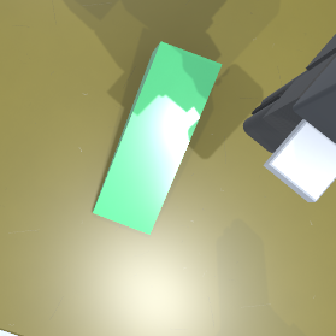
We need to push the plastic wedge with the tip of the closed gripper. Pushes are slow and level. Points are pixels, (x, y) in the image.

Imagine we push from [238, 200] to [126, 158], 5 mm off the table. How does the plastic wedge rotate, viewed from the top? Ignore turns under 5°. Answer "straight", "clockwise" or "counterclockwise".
clockwise
